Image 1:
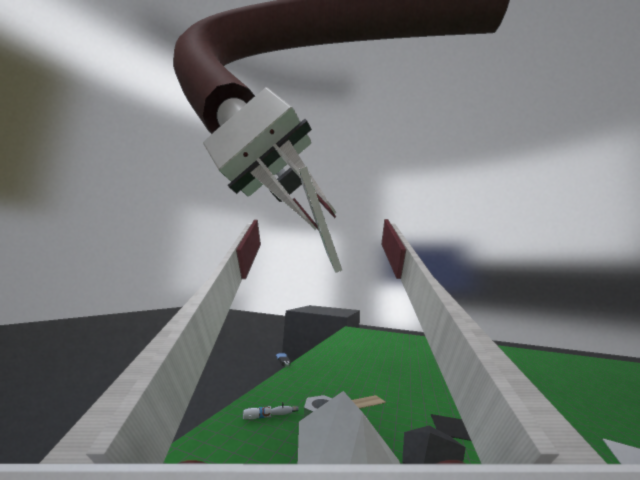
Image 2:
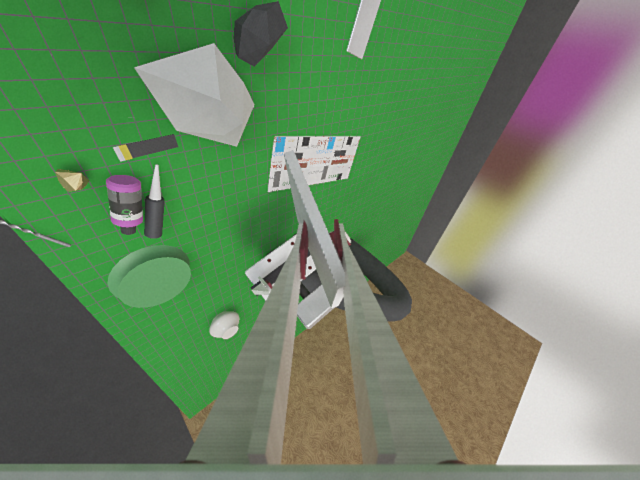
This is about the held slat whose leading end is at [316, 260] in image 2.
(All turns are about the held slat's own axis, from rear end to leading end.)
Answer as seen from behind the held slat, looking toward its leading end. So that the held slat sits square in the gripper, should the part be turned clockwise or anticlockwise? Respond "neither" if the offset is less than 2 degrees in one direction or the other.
Clockwise

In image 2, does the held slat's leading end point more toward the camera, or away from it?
Away

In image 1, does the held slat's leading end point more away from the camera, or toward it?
Toward
